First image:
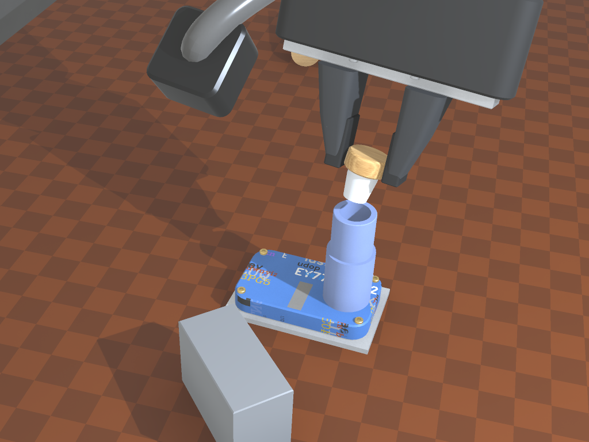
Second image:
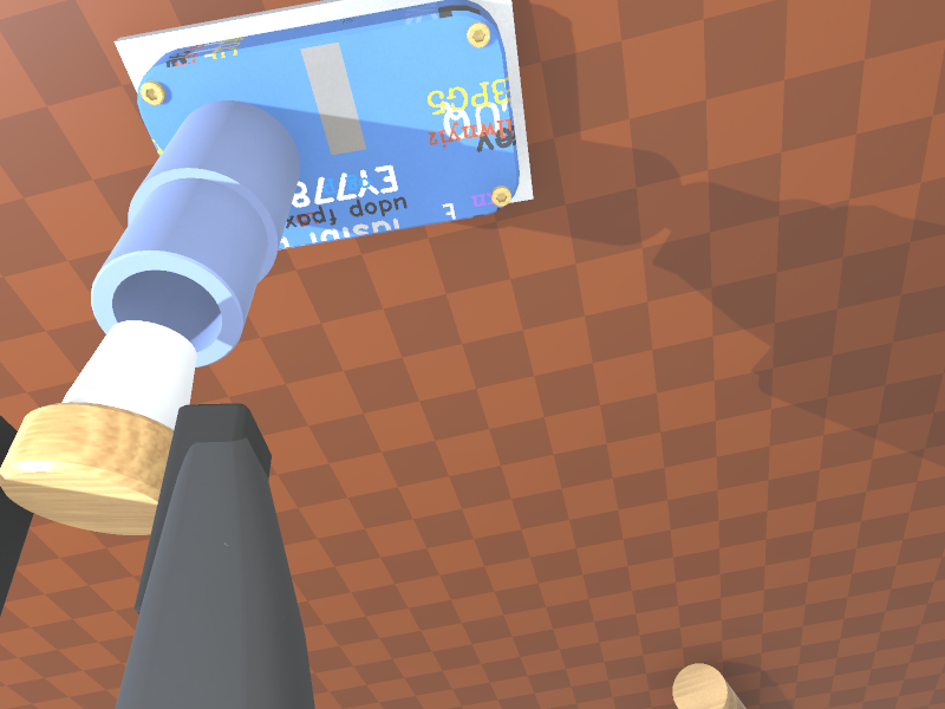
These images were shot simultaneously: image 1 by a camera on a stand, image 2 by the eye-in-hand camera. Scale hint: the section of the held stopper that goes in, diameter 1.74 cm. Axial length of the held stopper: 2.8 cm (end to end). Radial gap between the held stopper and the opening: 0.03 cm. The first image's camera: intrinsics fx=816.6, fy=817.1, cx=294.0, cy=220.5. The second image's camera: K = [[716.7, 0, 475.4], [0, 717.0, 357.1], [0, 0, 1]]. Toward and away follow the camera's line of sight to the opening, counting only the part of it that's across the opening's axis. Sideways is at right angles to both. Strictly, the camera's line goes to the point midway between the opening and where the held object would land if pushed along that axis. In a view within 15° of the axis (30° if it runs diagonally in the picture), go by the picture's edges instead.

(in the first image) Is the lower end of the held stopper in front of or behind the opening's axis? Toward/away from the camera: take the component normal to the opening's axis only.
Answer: in front
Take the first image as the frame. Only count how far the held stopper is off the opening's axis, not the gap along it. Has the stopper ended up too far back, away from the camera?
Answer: No
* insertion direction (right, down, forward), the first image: [-0.04, 0.80, 0.60]
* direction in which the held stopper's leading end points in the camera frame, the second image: [0.06, -0.82, 0.56]
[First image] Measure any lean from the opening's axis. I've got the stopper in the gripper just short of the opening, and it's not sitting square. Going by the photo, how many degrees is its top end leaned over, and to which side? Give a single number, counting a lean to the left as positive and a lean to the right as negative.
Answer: -13°
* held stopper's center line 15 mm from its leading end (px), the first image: (363, 173)
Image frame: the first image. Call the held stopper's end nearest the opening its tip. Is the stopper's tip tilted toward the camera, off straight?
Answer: Yes.
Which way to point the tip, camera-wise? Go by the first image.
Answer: Away from the camera.
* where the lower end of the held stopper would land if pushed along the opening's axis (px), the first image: (353, 212)
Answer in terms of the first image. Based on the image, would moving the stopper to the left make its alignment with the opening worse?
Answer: Yes
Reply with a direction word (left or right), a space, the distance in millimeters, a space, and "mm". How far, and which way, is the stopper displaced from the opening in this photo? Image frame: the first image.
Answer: left 1.1 mm
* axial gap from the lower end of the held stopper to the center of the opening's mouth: 10.3 mm
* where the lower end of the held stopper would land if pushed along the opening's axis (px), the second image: (170, 309)
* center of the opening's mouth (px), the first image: (355, 211)
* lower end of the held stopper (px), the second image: (153, 345)
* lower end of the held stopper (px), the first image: (354, 197)
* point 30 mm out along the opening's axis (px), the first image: (359, 167)
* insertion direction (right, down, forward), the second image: [-0.06, -0.63, 0.77]
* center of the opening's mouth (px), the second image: (168, 314)
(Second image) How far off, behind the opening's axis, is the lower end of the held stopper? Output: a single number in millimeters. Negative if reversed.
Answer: -1.3
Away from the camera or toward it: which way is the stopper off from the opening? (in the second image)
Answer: toward
